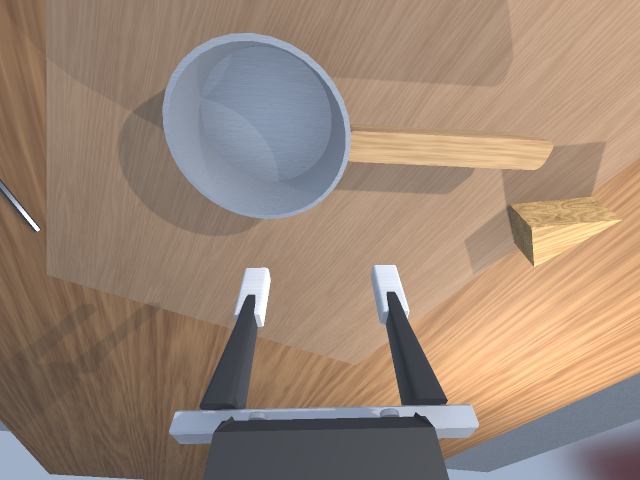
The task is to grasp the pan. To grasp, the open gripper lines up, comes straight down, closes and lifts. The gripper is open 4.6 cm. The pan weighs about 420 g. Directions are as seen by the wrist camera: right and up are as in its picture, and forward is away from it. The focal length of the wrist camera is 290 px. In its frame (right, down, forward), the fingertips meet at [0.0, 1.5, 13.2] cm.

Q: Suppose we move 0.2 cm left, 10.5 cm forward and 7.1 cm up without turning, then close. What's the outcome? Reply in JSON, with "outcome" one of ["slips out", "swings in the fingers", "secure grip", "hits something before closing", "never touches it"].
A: {"outcome": "swings in the fingers"}

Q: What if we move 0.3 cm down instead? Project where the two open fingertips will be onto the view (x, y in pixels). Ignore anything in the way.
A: [269, 280] and [371, 277]

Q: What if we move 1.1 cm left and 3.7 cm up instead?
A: [245, 192] and [347, 189]

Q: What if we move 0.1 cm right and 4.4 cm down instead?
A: [272, 371] and [374, 368]

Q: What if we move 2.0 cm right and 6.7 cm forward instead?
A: [316, 263] and [384, 261]

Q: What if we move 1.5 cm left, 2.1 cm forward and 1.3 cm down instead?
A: [249, 294] and [336, 292]

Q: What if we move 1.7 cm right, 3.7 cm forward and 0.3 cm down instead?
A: [310, 271] and [389, 269]

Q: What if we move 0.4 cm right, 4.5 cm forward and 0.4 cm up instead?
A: [288, 259] and [364, 257]

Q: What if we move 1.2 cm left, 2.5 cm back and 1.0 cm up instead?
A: [225, 253] and [351, 251]
